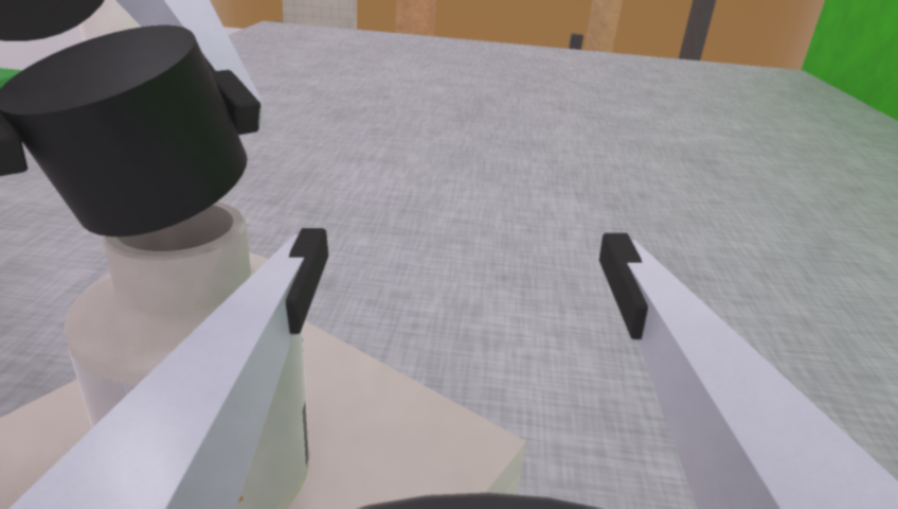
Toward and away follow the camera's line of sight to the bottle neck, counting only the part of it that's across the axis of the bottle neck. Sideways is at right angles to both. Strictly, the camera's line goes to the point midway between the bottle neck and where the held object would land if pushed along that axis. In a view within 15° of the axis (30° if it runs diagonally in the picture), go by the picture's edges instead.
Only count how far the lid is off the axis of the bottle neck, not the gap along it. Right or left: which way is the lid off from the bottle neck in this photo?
It's off to the left.
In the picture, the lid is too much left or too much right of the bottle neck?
Too much left
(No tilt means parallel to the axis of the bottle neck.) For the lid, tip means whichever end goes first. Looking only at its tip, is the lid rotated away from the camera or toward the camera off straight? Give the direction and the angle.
Away from the camera, 6°
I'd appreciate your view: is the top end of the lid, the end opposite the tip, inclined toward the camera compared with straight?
Yes
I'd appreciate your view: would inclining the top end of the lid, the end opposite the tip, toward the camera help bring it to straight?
No
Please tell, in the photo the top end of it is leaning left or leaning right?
left
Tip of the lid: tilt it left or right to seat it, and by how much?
Left by 17°
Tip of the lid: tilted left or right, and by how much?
Right by 17°
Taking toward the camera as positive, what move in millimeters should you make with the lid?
-7.3 mm
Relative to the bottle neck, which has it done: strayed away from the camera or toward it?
toward
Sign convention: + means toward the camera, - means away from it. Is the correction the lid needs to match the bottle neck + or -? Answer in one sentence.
The correction is -.
